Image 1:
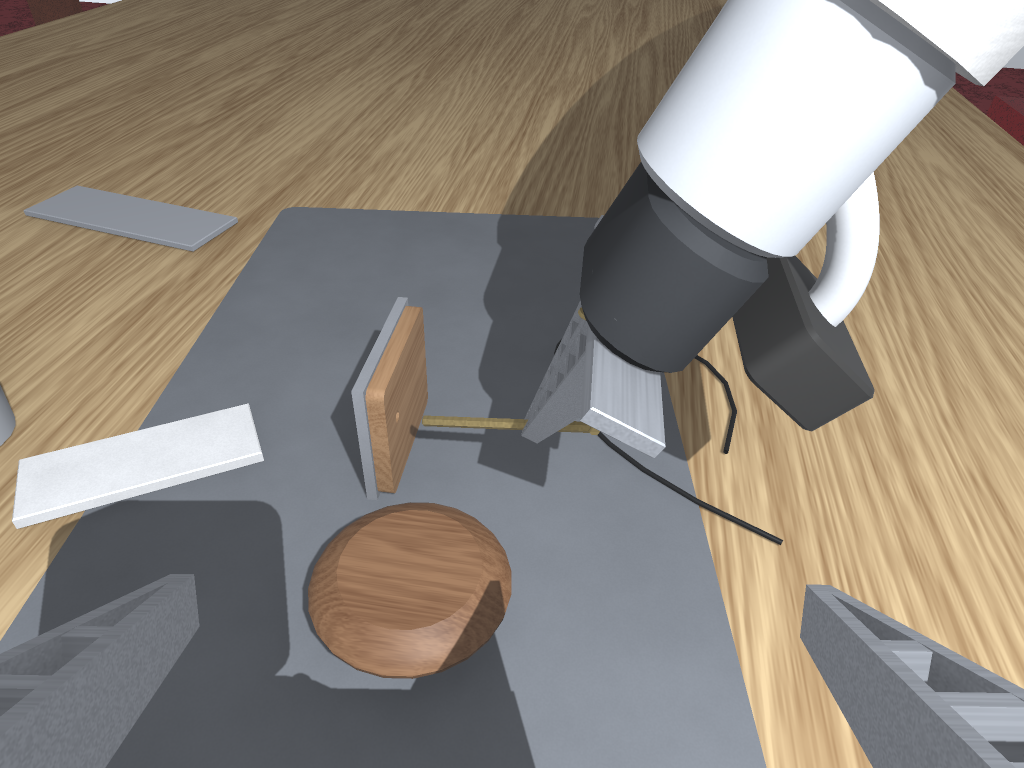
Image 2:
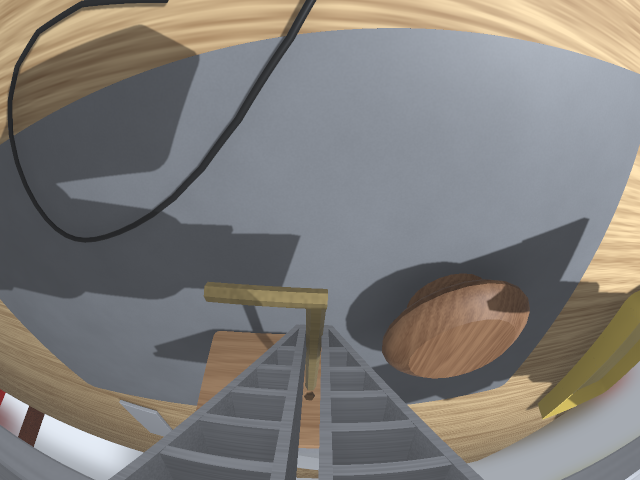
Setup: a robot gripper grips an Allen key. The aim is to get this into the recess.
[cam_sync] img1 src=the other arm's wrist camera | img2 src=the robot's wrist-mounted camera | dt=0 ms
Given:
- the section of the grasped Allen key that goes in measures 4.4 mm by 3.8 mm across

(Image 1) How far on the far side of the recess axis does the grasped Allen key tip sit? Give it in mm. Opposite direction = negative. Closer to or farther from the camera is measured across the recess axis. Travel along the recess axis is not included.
-1

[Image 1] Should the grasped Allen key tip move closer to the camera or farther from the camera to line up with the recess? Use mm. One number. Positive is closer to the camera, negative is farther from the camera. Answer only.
-1

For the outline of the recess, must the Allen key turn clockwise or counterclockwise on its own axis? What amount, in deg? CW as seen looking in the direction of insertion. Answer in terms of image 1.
Counterclockwise, 1°

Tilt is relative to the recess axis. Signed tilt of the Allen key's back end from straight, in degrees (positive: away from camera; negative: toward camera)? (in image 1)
-7°

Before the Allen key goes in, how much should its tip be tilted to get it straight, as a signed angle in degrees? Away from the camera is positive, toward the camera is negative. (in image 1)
-7°

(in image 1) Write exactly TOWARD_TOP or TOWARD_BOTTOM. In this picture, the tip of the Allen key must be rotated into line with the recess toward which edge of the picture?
TOWARD_TOP
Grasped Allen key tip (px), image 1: [423, 420]
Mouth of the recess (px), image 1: [397, 416]
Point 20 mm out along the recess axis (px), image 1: [445, 421]
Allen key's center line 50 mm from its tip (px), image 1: [546, 425]
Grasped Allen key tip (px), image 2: [310, 386]
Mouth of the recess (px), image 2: [309, 395]
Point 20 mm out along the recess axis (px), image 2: [307, 377]
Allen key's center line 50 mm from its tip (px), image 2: [314, 336]
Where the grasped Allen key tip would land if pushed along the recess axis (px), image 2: [311, 395]
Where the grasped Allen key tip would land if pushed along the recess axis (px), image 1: [396, 417]

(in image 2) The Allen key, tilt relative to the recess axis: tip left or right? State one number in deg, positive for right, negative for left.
-2

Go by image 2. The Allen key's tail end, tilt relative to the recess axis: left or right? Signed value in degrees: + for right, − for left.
2

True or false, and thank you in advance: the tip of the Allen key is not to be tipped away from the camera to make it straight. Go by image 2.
True

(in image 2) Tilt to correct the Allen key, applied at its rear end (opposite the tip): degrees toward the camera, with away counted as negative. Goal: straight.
-8°
